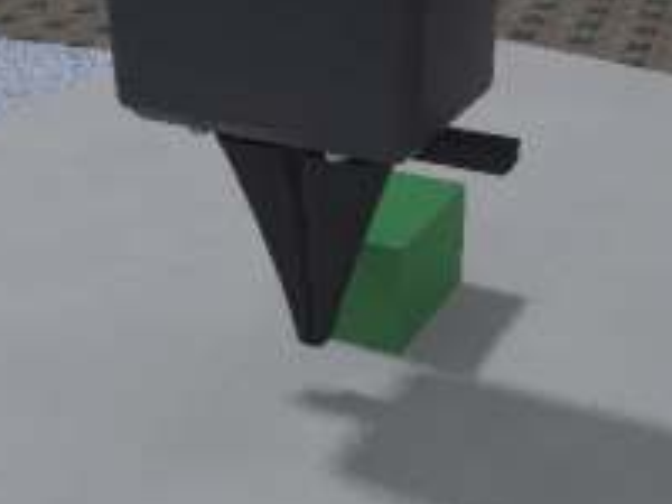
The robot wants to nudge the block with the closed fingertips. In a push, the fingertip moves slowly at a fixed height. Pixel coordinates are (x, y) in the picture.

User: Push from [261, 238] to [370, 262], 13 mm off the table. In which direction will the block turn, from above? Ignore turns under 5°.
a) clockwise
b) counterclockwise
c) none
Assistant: c
